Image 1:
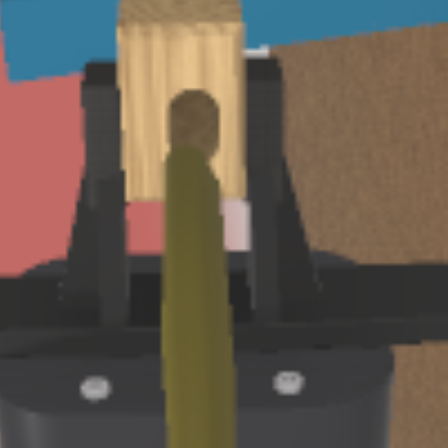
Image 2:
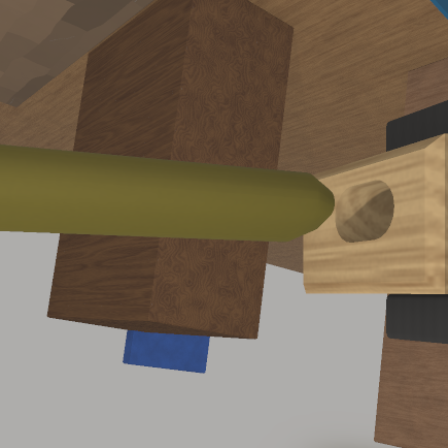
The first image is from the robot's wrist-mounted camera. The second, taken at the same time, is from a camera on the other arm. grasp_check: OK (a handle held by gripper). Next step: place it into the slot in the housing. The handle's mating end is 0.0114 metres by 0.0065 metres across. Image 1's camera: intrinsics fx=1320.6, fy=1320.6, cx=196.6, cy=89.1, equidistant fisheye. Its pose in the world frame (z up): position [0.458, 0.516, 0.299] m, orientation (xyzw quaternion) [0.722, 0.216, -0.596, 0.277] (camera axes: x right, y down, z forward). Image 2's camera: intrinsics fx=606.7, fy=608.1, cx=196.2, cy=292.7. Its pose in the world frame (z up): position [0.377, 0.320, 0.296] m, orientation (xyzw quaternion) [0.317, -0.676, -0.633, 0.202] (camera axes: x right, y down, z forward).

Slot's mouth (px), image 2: (362, 212)
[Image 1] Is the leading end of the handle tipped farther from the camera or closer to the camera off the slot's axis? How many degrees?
0°
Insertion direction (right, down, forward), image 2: [0.92, 0.00, 0.39]
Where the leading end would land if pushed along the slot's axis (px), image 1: (191, 142)
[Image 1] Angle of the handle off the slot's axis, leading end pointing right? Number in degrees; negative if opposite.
0
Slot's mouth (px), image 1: (194, 127)
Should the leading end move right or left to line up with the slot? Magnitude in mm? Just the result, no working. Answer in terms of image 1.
0.5 mm right
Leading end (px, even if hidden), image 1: (192, 165)
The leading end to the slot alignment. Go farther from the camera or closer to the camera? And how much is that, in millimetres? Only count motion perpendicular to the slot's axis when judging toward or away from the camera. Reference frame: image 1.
2.7 mm closer
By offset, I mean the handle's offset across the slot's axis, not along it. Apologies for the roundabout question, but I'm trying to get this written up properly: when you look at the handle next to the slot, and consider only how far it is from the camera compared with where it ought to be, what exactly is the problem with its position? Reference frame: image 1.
It's too far from the camera
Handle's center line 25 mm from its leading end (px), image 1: (194, 238)
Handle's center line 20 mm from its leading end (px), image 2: (184, 201)
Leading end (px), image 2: (320, 210)
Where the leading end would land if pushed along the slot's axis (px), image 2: (374, 213)
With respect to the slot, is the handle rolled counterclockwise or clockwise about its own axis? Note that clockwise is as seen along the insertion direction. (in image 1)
Counterclockwise
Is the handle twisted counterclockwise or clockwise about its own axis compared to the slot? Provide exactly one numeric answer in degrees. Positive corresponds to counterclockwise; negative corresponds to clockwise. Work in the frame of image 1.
25
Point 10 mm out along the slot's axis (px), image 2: (304, 208)
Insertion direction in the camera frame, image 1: [-0.02, -0.36, 0.93]
